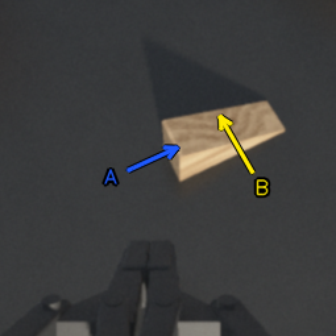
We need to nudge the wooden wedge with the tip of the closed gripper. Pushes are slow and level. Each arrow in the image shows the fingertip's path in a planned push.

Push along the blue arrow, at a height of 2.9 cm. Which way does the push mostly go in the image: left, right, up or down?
right

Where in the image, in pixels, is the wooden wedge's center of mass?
[211, 138]

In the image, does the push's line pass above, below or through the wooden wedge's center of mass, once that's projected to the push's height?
Through it

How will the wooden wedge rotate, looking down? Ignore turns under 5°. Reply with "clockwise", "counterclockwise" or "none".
none
